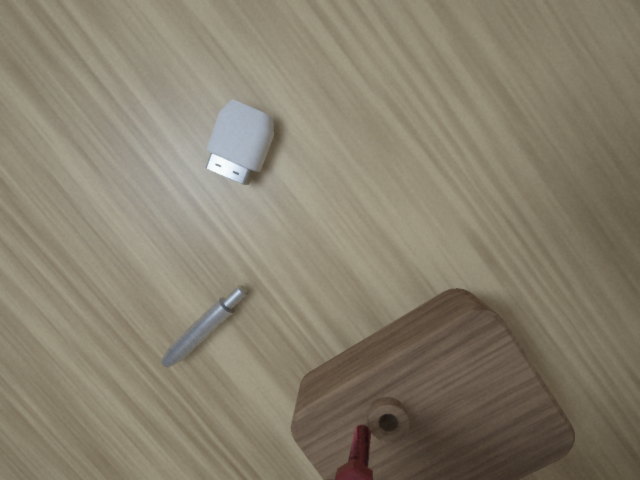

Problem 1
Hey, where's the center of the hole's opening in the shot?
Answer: (388, 424)
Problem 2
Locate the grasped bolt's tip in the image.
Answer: (362, 432)
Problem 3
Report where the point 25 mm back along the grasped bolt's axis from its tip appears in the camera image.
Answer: (357, 470)
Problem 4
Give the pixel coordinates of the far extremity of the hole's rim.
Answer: (389, 433)
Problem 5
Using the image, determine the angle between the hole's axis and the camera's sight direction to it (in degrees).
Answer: 38°
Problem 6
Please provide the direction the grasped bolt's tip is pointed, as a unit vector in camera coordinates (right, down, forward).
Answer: [0.19, 0.16, 0.97]
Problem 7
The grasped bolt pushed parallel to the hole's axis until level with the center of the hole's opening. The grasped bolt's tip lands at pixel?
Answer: (362, 428)
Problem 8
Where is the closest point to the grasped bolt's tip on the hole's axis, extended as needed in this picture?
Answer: (389, 428)
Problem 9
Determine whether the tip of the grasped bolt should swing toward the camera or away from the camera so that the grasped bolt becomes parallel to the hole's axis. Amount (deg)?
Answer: Toward, 18°
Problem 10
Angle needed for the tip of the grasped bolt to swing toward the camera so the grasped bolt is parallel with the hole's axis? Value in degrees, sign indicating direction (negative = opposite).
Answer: 18
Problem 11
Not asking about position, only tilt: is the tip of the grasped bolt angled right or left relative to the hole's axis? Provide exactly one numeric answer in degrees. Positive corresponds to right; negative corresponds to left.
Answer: 4
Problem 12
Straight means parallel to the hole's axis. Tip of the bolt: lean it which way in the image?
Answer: Left
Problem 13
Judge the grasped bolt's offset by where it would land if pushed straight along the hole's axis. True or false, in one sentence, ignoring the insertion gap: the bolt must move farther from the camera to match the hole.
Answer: False, it must not move farther from the camera.
